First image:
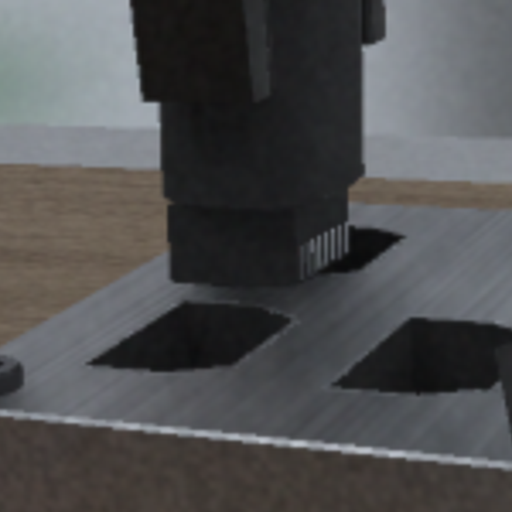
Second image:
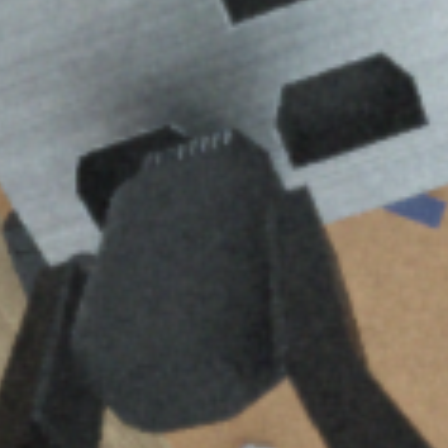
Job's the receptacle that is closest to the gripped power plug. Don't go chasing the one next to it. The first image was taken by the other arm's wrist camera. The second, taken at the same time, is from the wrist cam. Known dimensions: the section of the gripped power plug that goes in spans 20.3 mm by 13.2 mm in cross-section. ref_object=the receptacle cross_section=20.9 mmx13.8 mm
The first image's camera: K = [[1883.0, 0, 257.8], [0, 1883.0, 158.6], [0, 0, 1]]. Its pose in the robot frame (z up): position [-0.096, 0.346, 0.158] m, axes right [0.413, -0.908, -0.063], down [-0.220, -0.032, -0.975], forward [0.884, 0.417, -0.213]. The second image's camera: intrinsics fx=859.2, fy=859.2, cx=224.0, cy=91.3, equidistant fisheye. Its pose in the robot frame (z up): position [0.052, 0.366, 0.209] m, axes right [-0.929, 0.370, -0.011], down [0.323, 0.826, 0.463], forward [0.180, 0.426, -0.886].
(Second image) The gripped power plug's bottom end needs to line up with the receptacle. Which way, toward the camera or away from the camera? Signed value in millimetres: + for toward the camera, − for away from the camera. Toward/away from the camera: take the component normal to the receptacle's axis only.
-2
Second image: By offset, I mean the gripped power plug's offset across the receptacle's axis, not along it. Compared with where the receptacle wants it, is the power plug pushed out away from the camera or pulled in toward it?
Pulled in
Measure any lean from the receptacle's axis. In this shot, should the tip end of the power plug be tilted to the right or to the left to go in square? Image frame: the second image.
It should be tilted to the left.
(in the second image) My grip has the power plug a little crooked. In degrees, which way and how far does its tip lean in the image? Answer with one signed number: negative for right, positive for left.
-3°
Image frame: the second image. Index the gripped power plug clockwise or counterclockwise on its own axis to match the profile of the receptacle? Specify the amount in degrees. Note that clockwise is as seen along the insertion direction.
0°
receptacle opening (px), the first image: (325, 250)
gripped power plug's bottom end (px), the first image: (267, 265)
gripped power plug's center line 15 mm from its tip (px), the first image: (263, 128)
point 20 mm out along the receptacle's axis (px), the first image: (315, 73)
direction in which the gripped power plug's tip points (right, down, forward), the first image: [0.03, 0.98, 0.18]
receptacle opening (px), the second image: (141, 177)
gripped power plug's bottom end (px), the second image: (206, 177)
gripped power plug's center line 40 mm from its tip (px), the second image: (177, 376)
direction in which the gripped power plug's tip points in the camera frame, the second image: [0.06, -0.46, 0.89]
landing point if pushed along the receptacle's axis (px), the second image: (206, 175)
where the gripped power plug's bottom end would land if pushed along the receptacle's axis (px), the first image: (267, 271)
